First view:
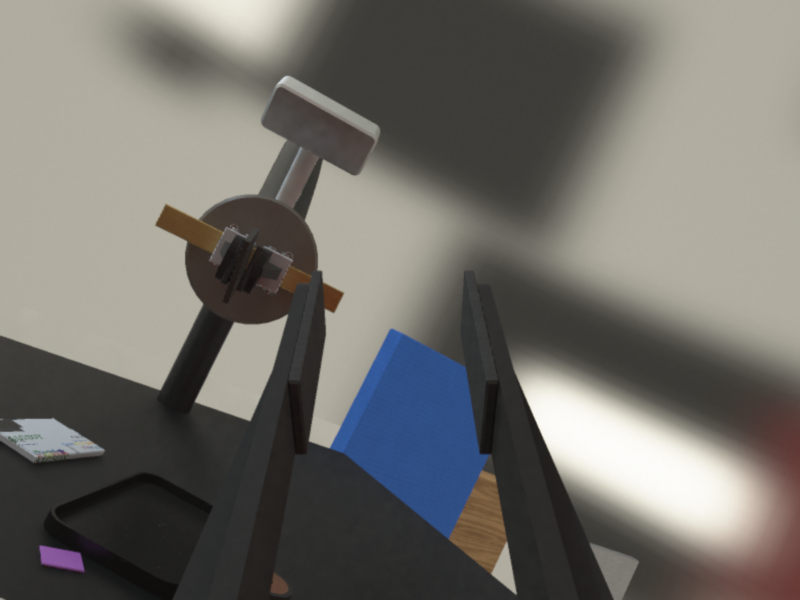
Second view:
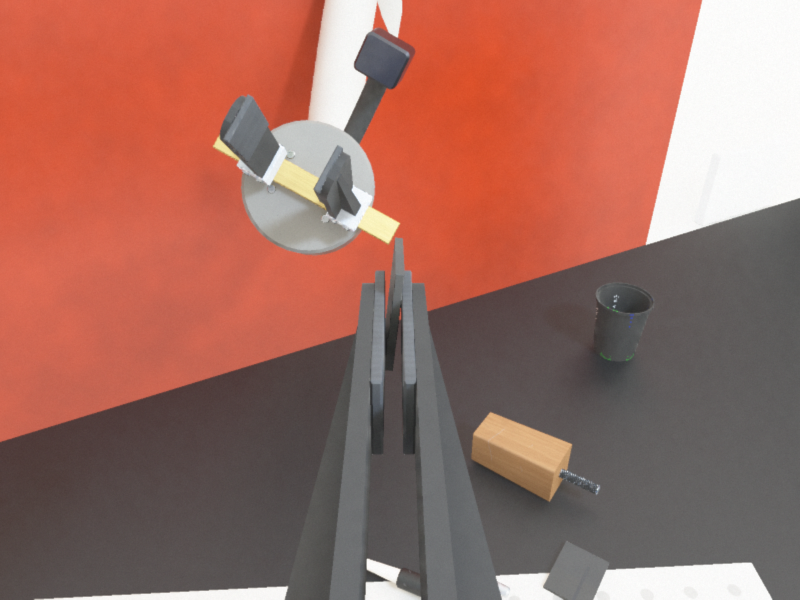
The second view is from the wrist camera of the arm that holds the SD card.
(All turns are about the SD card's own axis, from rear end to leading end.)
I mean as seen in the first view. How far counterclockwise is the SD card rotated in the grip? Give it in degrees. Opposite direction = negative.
6

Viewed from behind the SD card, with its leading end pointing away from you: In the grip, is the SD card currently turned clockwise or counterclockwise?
Clockwise

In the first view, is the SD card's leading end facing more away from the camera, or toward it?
Toward
